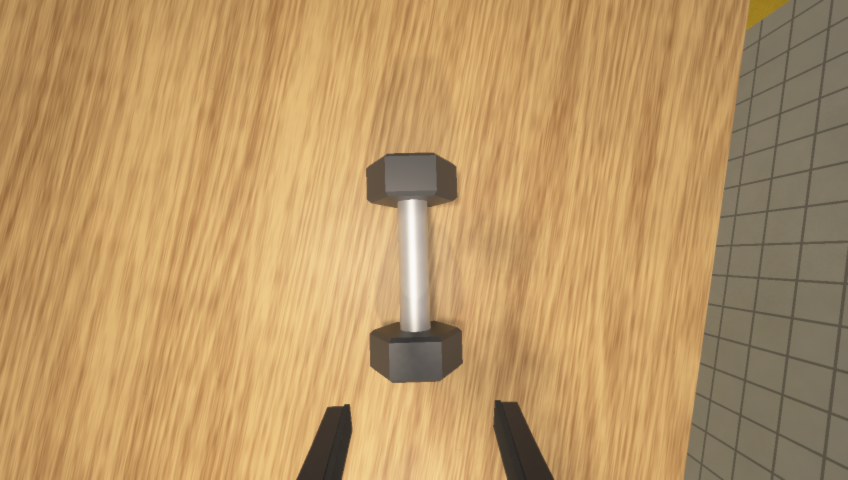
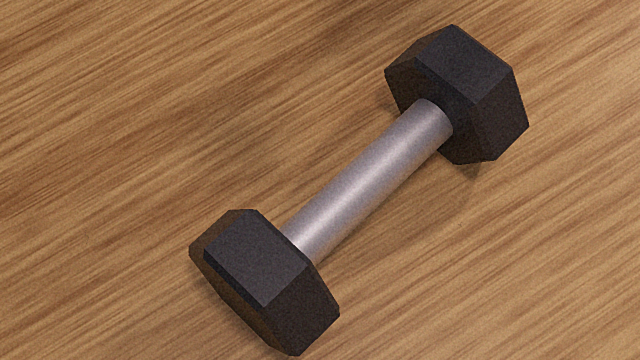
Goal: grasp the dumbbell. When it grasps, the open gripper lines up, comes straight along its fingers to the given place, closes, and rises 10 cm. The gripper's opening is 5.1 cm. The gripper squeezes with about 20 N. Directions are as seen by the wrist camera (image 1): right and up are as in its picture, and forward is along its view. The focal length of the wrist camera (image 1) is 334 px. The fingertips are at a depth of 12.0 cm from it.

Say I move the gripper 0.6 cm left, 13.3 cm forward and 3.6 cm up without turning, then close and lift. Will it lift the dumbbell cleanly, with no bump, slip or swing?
No.
